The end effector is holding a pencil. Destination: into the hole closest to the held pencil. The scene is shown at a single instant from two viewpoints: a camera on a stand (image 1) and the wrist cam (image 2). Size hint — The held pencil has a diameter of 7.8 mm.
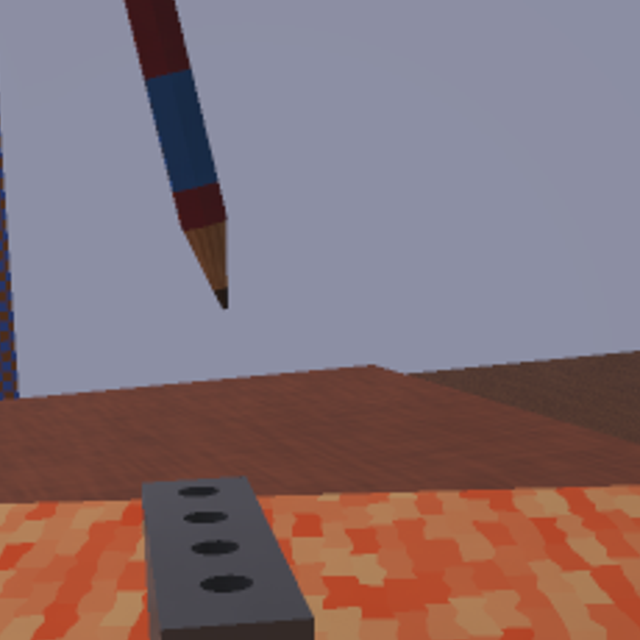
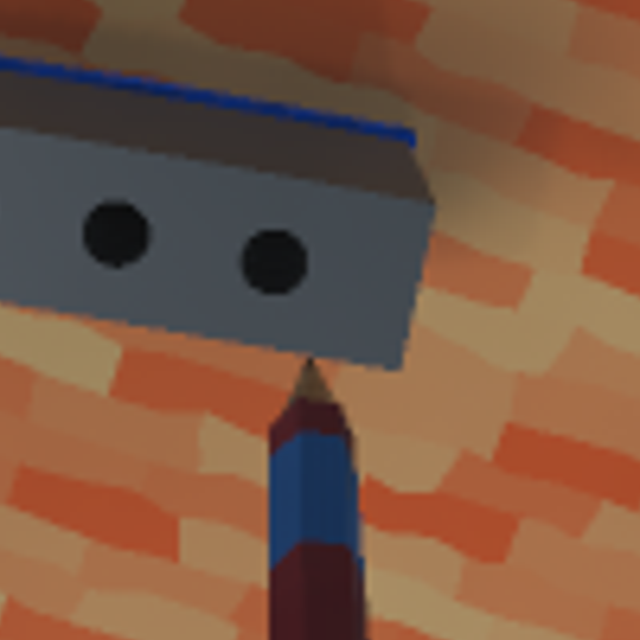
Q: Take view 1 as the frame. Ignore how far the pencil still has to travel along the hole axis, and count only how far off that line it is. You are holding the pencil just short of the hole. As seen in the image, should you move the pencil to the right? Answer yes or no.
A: No
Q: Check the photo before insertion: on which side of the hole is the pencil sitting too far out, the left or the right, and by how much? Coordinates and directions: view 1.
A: The right, 1.6 mm
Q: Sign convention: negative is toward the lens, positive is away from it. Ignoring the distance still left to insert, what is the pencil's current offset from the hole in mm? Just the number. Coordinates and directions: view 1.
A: -3.2
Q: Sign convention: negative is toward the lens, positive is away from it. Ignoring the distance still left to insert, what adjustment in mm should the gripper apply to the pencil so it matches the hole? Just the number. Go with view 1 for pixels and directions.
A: 3.2
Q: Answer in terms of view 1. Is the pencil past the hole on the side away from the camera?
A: No
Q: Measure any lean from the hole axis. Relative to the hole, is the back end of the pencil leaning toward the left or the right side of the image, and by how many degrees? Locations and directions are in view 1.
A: Toward the left side, 11 degrees
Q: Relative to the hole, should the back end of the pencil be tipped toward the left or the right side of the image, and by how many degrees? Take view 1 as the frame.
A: Toward the right side, 11 degrees
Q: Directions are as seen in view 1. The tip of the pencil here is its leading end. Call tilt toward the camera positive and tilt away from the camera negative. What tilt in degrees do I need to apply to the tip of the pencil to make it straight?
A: +3°
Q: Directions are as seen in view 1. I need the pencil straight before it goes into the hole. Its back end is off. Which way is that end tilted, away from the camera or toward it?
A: Toward the camera.
